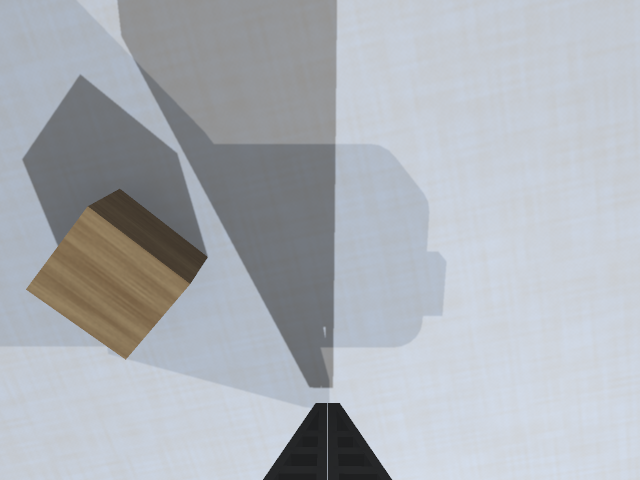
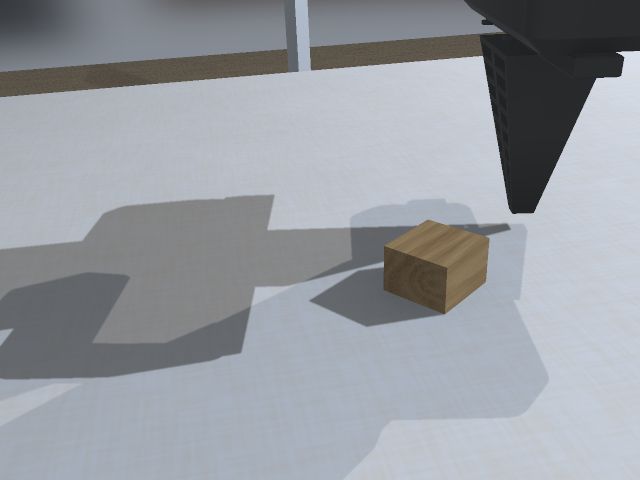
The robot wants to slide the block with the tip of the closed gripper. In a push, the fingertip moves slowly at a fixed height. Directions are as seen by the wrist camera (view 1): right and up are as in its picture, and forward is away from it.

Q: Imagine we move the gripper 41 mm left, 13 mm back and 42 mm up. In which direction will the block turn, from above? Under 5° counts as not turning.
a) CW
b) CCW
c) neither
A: b
